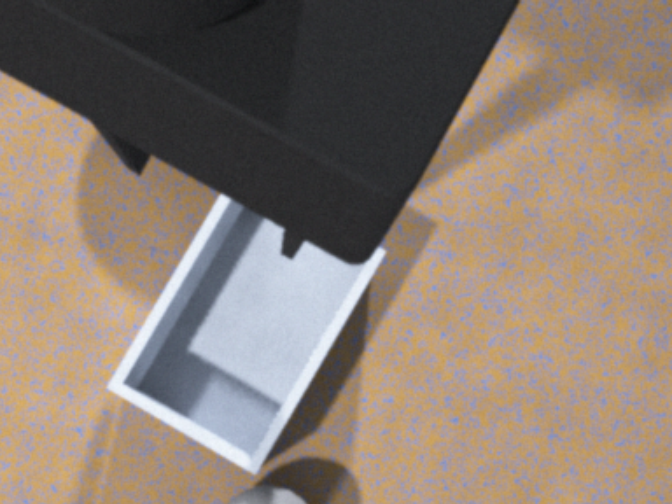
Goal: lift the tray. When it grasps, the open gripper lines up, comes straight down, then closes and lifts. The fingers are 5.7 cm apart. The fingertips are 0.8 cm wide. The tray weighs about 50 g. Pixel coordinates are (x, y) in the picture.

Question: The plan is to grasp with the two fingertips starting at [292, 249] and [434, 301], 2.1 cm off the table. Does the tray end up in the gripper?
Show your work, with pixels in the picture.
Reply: Way in: clear.
The fingers overlap it by 1.4 cm from their tips.
Width at the pads: 0.5 cm
Once gripped, the pads press on it head-on.
Weight: about 50 g
Center of mass: [247, 327], 4.8 cm horizontally from the middle of where it's gripped
The pads can hold that.
Answer: Yes
